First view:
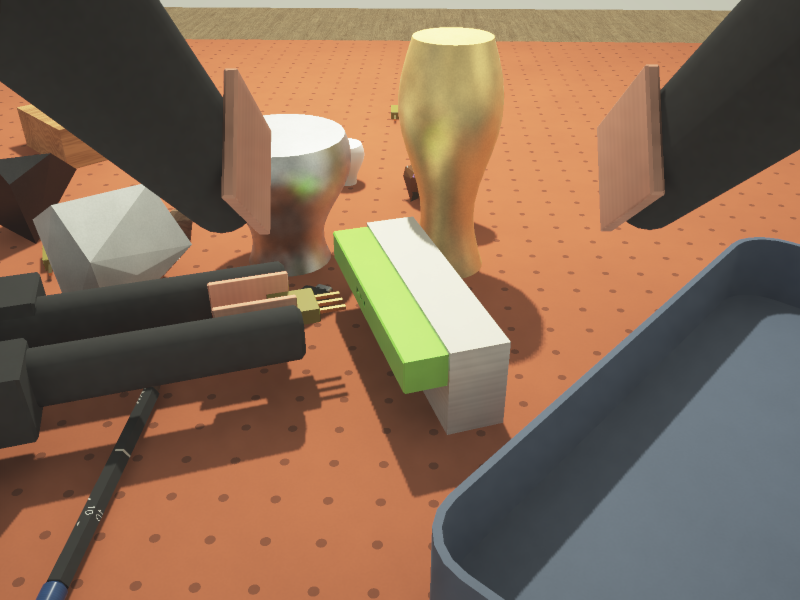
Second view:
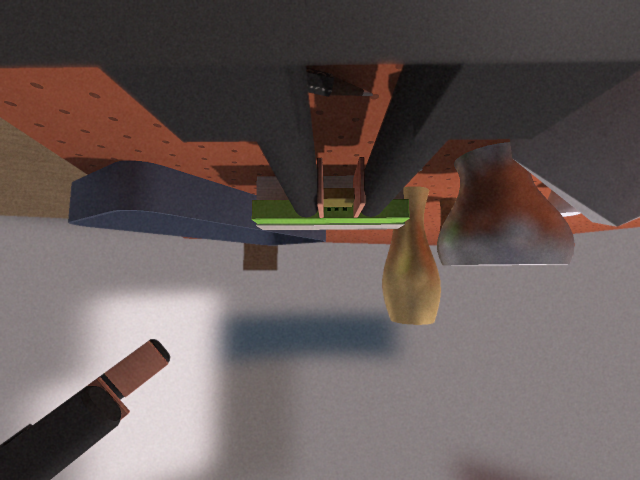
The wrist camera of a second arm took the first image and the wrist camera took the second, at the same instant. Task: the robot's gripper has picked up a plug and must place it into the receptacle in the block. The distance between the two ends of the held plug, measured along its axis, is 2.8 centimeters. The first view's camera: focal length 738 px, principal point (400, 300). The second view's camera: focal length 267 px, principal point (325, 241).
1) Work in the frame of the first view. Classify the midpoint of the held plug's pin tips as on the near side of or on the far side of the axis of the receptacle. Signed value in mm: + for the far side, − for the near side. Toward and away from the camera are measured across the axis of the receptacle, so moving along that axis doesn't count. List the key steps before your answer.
The first view: tip at (342, 300), receptacle at (360, 297)
The second view: tip at (336, 206), receptacle at (336, 208)
Let g be the gap along the axis, d the offset away from the first view's camera, and s the offset downward in the first view
s ≈ 0.1 mm
In the first view it looks 7.3 mm out along the axis: 0.98 g + 0.21 d = 7.3
In the second view it looks -0.2 mm across the axis (right is positive): 0.75 d - 0.66 s = -0.2
Solving: g = 7.5 mm, d = -0.2 mm
Final answer: -0.2
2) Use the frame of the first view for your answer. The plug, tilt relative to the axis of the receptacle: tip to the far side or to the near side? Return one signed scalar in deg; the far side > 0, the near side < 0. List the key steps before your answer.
If it were straight, the plug would be seen about 80° from end-on
It's seen about 80° from end-on
Its back end leans 80 - 80 = 0°
Final answer: 0
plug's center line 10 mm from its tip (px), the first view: (317, 304)
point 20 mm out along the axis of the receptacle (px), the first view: (310, 305)
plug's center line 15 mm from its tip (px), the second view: (337, 200)
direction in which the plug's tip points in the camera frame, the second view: [0.00, 0.10, 1.00]
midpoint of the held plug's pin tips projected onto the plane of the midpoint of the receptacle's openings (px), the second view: (336, 208)
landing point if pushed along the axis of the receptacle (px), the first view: (360, 297)
